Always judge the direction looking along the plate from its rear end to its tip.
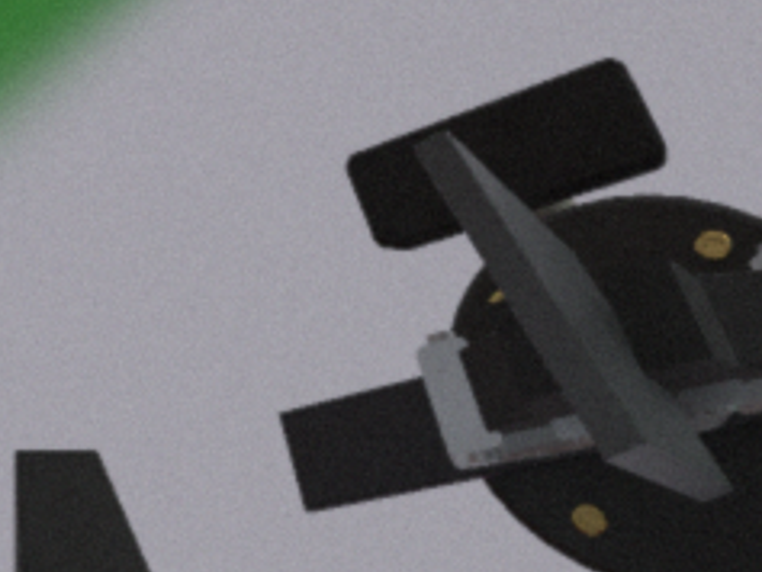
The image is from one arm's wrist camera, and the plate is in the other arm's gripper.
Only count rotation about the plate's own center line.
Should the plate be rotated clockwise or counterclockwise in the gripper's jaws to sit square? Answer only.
Counterclockwise
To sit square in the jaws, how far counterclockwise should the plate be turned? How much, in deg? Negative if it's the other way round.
10
